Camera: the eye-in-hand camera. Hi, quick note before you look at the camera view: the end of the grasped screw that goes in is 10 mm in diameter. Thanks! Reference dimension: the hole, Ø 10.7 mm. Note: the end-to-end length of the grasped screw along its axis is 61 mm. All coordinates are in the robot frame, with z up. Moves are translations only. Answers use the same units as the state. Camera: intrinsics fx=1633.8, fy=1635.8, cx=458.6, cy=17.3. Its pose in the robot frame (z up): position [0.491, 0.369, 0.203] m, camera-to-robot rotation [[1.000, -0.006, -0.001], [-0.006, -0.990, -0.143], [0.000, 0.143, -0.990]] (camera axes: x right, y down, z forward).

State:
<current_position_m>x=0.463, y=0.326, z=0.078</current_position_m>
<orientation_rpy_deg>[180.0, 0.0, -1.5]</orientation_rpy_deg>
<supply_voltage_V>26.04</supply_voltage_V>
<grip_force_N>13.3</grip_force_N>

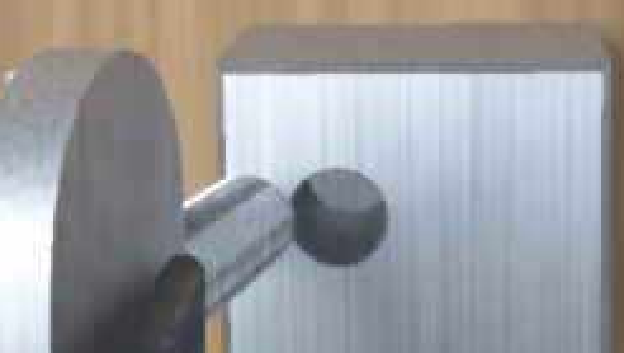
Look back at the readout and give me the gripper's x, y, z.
x=0.463, y=0.326, z=0.078
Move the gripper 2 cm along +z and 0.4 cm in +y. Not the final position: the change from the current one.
x=0.000, y=0.004, z=0.020
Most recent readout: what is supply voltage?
26.04 V
